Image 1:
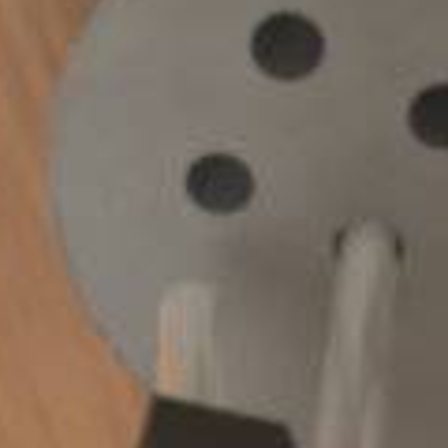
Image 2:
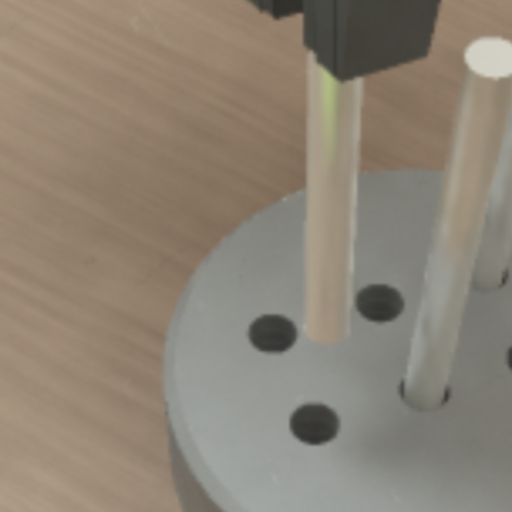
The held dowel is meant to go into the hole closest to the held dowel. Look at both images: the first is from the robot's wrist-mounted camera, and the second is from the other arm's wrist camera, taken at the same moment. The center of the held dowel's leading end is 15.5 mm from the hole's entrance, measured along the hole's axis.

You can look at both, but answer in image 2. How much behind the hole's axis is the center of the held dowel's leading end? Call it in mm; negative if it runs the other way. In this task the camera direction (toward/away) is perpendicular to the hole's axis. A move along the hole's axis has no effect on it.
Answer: -0.5
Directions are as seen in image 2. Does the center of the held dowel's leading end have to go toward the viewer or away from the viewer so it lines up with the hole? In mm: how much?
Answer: 0.5 mm away
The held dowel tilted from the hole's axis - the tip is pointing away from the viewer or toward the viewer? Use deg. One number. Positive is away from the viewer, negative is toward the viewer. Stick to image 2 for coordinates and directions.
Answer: -13
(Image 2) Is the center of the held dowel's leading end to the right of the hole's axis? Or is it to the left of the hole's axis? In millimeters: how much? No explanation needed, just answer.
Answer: 0.4 mm right
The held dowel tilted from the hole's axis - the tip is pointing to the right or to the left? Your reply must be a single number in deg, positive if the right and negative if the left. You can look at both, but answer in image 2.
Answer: 3
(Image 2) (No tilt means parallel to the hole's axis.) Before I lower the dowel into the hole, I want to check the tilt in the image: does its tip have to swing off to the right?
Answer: No
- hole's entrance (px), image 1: (219, 184)
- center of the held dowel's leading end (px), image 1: (191, 311)
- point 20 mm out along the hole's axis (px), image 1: (185, 342)
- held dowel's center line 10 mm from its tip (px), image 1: (192, 377)
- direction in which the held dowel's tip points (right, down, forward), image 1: [0.00, -0.54, 0.84]
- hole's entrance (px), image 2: (314, 423)
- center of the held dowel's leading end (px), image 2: (326, 329)
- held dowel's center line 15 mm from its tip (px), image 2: (331, 181)
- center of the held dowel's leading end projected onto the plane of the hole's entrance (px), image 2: (317, 428)
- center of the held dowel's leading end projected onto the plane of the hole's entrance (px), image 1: (217, 191)
